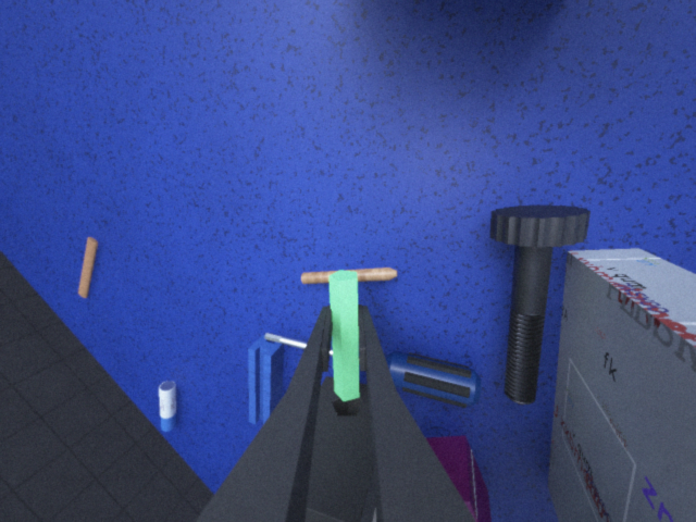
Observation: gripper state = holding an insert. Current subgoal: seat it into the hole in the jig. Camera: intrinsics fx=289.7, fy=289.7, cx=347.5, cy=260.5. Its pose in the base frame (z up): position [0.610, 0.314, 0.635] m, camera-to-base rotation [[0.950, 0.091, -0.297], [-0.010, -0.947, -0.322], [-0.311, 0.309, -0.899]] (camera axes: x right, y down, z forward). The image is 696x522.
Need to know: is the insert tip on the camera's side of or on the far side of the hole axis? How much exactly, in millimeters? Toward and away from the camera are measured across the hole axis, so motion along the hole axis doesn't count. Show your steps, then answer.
Tip at x=348, y=391, hole at x=347, y=404
Gap along the axis ≈ 8.9 mm
Pushed straight in, it lands at x=348, y=406
Its miss has a component of 1.4 px towards the camera
Scale that way ≈ 1.6 px/mm
Offset = 1.4 / 1.6 = 0.9 mm
Answer: 0.9 mm to the camera's side
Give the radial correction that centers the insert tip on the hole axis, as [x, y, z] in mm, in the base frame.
[-0.9, 0.0, -0.6]
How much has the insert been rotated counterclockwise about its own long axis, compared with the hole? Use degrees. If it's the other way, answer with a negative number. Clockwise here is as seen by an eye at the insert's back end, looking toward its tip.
18
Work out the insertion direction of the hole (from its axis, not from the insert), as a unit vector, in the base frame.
[0.02, -1.00, 0.00]
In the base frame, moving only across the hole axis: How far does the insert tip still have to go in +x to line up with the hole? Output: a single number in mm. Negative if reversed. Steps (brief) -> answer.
Move right ≈ -0.7 mm, along [0.94, 0.02, -0.34]
Move away from the camera ≈ 0.8 mm, along [-0.34, -0.01, -0.94]
x: -0.7 × 0.94 + 0.8 × -0.34 = -0.9 mm
Answer: -0.9
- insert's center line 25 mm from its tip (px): x=346, y=347
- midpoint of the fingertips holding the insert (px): x=345, y=313
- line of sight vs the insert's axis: 47°
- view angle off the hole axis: 45°
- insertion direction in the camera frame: [0.03, 0.95, 0.32]
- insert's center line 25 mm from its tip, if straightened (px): x=346, y=347
